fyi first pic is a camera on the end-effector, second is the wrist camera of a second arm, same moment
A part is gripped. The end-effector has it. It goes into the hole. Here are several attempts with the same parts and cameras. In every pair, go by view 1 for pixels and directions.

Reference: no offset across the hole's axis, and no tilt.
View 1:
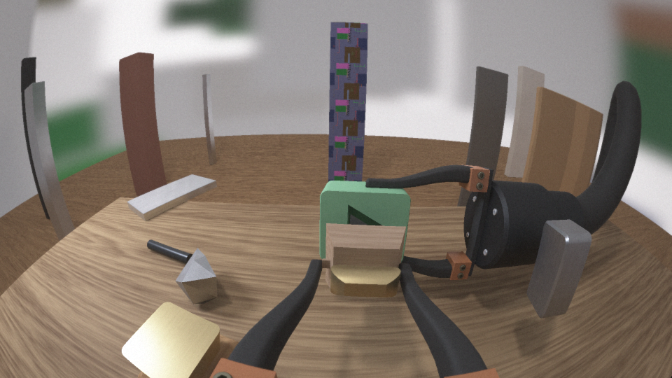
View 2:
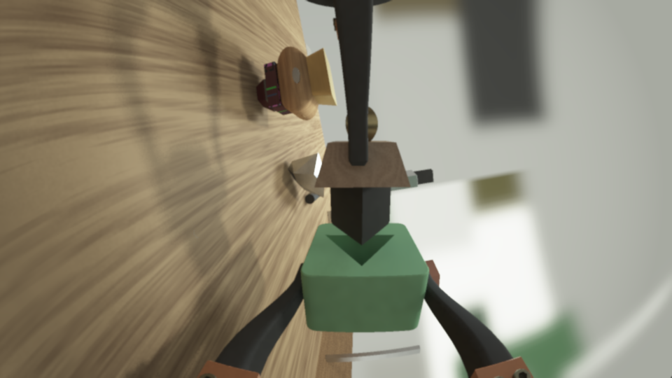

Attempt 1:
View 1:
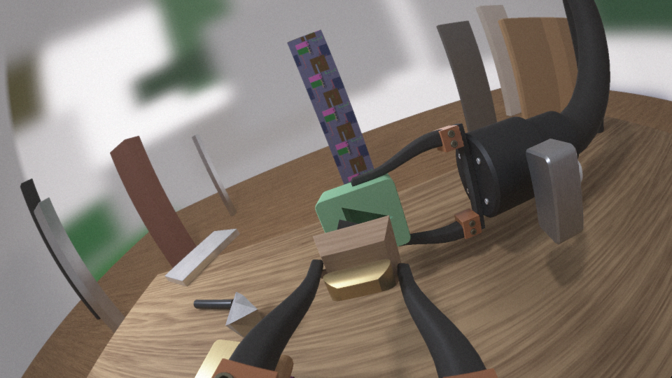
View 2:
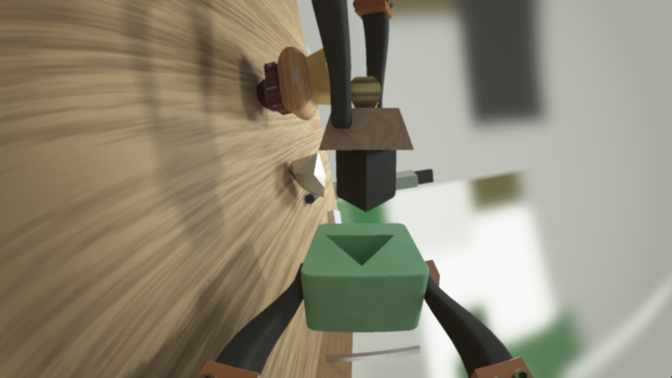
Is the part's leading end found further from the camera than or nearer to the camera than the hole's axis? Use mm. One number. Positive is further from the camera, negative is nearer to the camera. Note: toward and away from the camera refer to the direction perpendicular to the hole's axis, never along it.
-1.6
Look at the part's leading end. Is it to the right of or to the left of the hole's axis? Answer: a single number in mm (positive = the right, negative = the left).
-3.7
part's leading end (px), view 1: [359, 236]
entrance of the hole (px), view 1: [364, 226]
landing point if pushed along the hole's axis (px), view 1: [359, 224]

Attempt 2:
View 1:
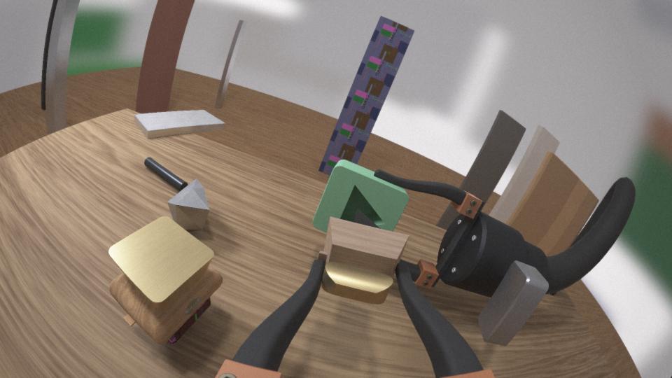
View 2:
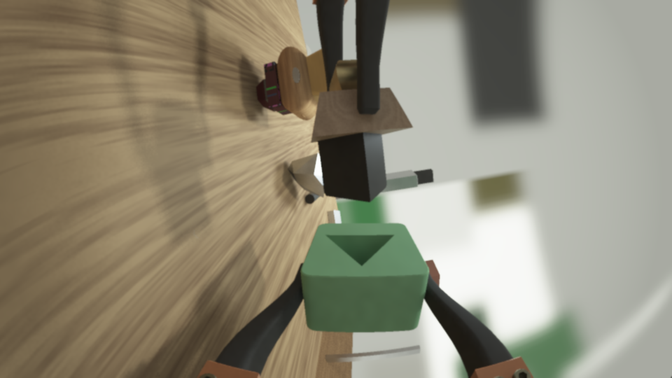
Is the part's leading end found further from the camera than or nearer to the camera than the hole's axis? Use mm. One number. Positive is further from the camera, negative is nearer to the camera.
2.9
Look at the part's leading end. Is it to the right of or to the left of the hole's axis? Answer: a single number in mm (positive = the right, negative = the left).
5.8
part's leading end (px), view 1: [365, 232]
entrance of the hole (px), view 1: [358, 213]
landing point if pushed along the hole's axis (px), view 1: [365, 216]

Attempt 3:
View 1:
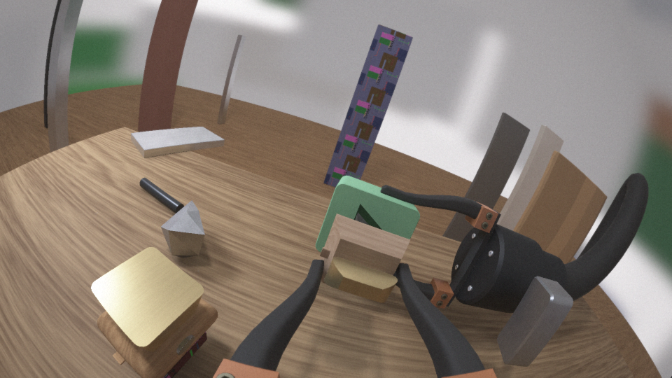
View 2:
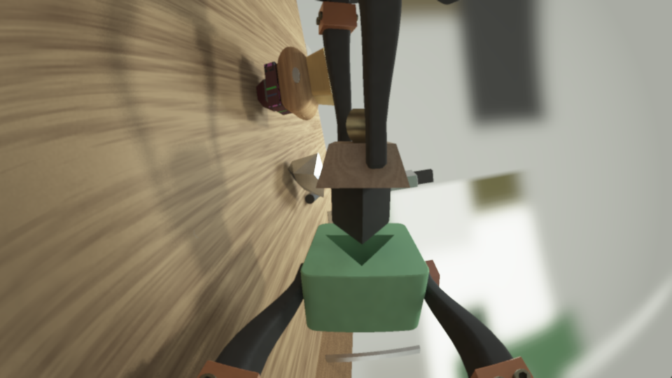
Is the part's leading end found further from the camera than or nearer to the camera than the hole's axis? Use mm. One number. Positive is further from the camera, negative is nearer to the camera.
-0.9
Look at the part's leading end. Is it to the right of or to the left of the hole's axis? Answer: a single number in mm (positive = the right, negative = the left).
-2.0
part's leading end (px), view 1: [362, 237]
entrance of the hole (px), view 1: [365, 234]
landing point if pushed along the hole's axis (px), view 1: [362, 233]
